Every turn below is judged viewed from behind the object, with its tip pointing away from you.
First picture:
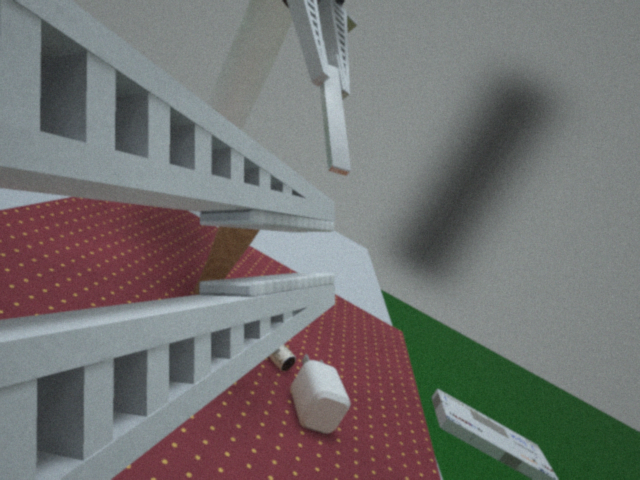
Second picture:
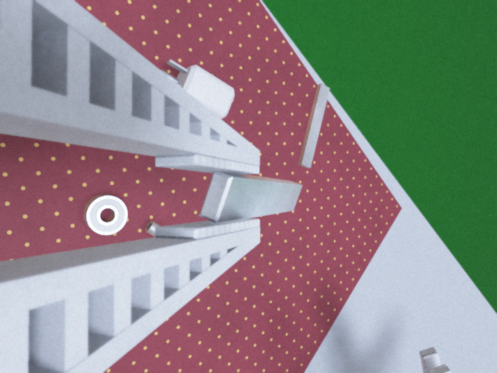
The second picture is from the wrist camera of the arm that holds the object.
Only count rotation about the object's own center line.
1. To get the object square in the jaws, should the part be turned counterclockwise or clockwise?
Counterclockwise

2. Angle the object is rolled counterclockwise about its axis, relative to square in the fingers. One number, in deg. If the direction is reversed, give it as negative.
-20
